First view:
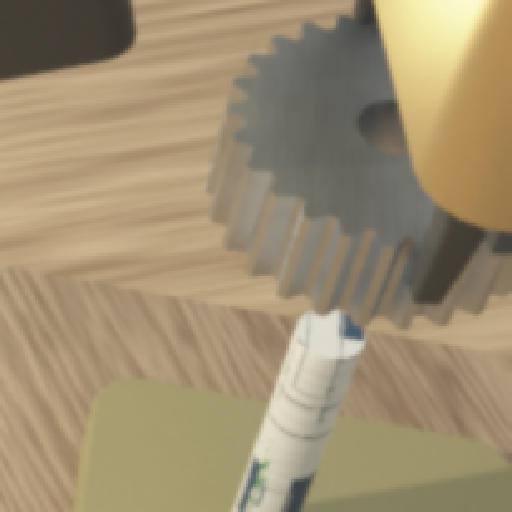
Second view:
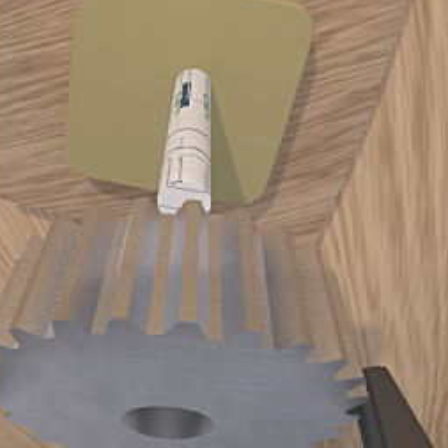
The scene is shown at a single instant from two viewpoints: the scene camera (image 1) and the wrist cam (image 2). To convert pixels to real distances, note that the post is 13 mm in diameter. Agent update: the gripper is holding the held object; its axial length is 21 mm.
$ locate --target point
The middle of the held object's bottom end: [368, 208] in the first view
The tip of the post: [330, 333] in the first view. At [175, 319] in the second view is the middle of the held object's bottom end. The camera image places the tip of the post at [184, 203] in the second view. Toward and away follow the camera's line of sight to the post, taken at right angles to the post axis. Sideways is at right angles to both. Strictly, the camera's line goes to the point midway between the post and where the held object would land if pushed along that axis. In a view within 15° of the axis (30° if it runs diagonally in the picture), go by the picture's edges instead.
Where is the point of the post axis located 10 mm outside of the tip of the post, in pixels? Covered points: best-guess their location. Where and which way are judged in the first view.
[342, 300]

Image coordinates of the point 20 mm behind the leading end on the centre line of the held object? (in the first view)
[395, 133]

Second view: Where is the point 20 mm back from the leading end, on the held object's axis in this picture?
[168, 415]

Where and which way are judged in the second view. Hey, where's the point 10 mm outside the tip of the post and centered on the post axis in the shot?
[181, 230]

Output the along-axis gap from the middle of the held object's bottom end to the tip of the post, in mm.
36.1 mm

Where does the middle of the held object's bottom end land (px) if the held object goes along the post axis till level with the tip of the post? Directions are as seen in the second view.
[184, 198]

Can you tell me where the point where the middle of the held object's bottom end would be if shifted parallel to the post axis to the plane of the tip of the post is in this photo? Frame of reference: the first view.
[323, 333]

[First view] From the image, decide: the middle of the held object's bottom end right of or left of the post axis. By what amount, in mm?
left, 1.3 mm
